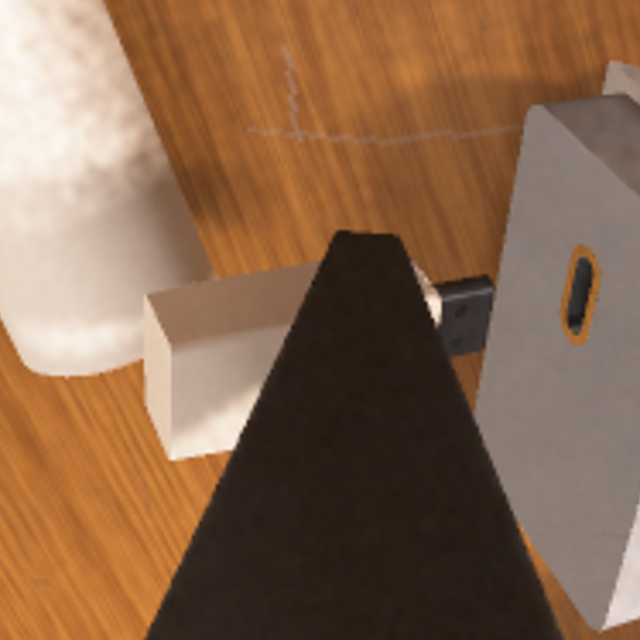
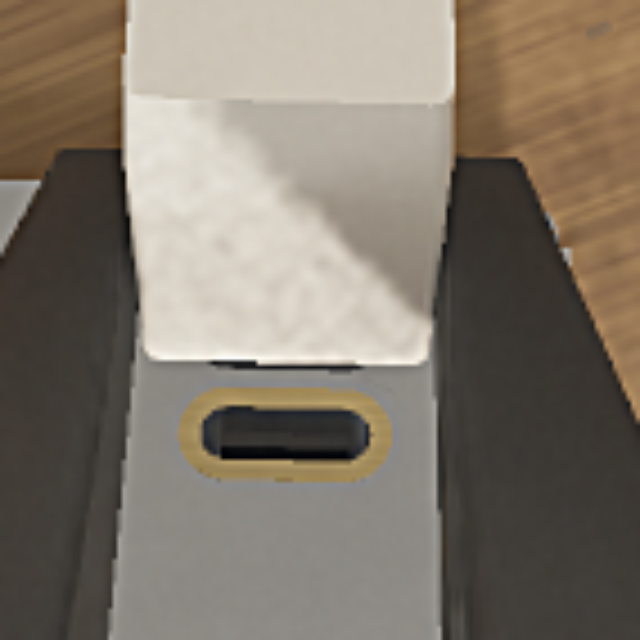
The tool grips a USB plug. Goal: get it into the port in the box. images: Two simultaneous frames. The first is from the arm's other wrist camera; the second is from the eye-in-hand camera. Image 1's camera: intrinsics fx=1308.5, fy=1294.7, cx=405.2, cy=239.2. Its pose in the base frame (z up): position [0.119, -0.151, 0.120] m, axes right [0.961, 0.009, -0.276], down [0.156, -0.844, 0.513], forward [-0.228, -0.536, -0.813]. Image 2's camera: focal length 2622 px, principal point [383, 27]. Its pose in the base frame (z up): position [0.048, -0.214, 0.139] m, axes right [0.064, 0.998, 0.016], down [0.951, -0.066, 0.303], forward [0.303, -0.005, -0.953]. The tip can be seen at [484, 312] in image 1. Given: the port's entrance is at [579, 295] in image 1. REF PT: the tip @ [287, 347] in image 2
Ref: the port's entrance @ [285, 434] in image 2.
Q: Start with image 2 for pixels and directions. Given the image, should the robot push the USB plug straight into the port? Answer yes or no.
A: Yes. It's lined up and straight, so guide it straight in.
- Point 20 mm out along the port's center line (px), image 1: [386, 334]
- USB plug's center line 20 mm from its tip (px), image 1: [277, 354]
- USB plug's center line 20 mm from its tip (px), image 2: [289, 143]
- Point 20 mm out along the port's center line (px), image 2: [286, 256]
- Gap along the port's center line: 10.1 mm
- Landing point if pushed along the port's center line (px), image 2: [287, 431]
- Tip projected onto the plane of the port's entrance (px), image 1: [579, 294]
